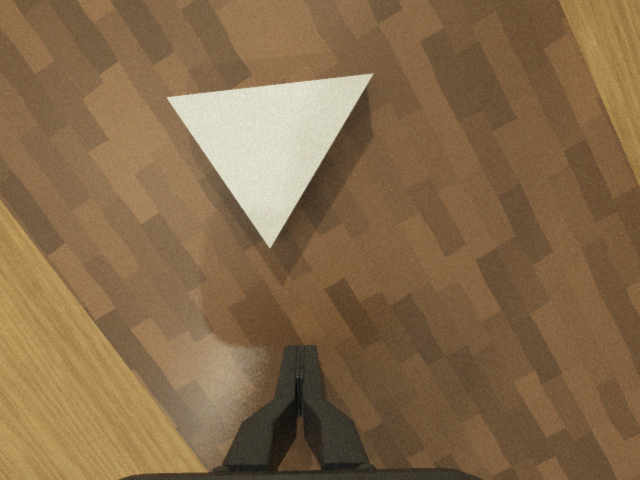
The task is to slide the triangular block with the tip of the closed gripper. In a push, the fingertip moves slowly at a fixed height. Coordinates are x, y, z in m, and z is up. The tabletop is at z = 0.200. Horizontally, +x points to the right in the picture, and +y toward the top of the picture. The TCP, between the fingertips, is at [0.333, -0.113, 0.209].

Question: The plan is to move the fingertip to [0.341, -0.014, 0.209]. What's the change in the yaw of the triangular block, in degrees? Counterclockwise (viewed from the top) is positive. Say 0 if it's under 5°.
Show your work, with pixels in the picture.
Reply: The push goes from [301, 364] to [323, 85].
In the picture, it goes mostly up.
The center of mass is at [272, 143].
The push's line passes right of the center of mass.
Pushing up, right of the center of mass, turns it counterclockwise.
Answer: 21

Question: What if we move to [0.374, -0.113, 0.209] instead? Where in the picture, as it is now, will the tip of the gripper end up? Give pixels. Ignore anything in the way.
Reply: [411, 364]
